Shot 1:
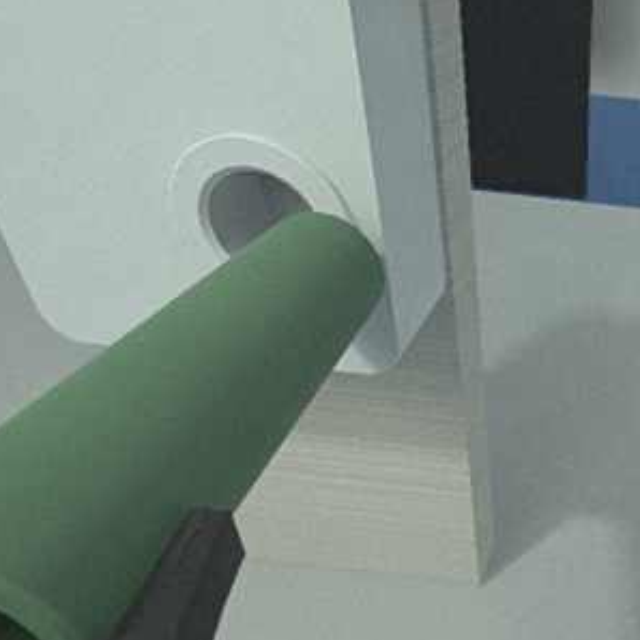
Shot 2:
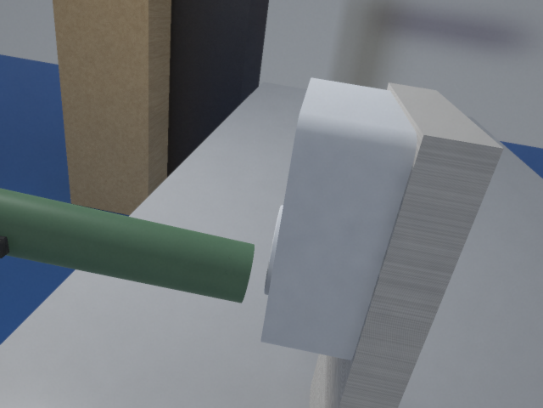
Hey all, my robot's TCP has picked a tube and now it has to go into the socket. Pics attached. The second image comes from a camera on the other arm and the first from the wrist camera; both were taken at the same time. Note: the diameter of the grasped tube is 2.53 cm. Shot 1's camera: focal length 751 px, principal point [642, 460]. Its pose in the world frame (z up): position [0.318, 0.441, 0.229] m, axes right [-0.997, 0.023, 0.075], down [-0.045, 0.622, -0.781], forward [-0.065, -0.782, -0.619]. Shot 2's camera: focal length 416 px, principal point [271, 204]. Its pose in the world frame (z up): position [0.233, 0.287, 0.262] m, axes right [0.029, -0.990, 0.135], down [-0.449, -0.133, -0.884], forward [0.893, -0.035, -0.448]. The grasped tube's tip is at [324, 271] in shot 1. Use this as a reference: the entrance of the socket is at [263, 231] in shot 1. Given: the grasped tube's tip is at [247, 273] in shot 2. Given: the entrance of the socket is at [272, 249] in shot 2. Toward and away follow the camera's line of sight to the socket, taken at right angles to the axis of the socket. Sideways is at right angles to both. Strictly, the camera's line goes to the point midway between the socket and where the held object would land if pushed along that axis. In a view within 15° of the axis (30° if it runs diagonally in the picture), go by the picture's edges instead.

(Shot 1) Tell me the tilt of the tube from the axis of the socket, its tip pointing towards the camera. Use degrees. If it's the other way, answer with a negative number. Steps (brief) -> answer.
Tip at [324, 271]
50 mm back along its center line: [230, 368]
If it were straight, that would be at [197, 397]
The difference has a component of 40.4 px nearer to the camera
At about 4.52 px/mm, that's 40.4 / 4.52 = 8.9 mm
Its rear end leans asin(8.9 / 50) = 10° that way, so its tip points further from the camera
Answer: -10
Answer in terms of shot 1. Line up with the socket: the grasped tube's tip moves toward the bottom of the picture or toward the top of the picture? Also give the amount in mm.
13.6 mm up
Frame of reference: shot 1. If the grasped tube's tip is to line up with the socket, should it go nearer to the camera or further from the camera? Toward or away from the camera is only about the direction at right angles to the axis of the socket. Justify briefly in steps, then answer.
Shot 1: tip at [324, 271], socket at [263, 231]
Shot 2: tip at [247, 273], socket at [272, 249]
Let g be the gap along the axis, d the offset away from shot 1's camera, and s the offset downward in shot 1
s ≈ 13.6 mm
In shot 1 it looks -3.7 mm out along the axis: 0.6 g + 0.8 d - 0.05 s = -3.7
In shot 2 it looks 8.7 mm out along the axis: 1.0 g - 0.04 d + 0.01 s = 8.7
Solving: g = 8.2 mm, d = -9.9 mm
Answer: Further
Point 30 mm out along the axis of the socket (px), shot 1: [188, 290]
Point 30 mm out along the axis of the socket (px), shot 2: [209, 236]
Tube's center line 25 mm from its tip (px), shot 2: [189, 260]
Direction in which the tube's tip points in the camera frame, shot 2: [0.97, 0.22, 0.11]
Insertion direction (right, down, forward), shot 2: [0.98, 0.18, -0.06]
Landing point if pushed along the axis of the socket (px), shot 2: [266, 277]
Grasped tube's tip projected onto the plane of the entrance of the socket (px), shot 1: [339, 256]
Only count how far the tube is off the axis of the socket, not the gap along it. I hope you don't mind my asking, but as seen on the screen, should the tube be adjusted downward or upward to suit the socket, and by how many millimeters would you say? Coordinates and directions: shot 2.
Upward, 12.5 mm
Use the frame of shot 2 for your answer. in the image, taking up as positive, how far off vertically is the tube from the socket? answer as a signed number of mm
-12.5 mm
